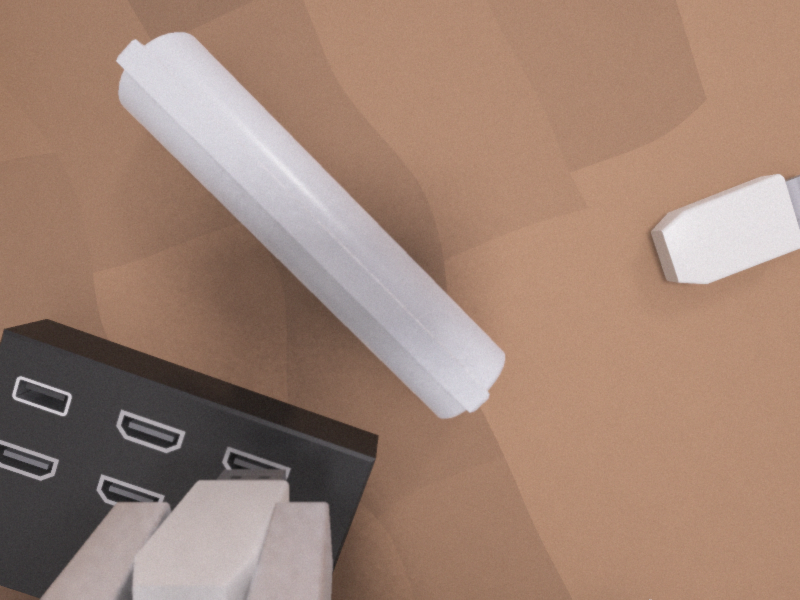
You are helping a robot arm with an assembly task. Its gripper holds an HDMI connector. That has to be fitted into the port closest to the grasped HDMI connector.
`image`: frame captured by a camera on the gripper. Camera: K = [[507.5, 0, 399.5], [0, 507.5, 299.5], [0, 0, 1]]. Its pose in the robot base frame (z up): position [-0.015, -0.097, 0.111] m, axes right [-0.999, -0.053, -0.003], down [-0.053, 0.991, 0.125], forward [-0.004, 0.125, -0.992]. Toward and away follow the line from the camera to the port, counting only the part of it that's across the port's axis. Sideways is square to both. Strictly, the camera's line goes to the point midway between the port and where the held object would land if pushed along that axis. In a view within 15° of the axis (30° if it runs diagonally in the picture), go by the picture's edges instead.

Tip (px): (255, 478)
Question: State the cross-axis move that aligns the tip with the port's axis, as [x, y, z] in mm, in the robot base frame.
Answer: [2.7, 2.4, 0.0]
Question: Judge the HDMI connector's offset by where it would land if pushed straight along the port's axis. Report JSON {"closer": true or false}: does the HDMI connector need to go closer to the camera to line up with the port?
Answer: {"closer": false}
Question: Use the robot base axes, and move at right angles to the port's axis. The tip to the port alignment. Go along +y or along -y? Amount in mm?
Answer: 2.4 mm +y
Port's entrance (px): (255, 469)
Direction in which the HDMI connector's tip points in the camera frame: [0.00, -0.12, 0.99]
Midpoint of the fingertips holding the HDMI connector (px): (227, 535)
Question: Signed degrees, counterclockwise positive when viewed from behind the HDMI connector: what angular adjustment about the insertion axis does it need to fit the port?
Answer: -20
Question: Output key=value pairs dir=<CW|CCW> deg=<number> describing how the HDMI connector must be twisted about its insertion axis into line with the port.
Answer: dir=CW deg=20
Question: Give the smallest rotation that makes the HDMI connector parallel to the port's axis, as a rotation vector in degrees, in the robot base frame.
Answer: [0, 0, 0]
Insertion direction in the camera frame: [0.00, -0.12, 0.99]
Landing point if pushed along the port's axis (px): (266, 461)
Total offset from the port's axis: 3.6 mm
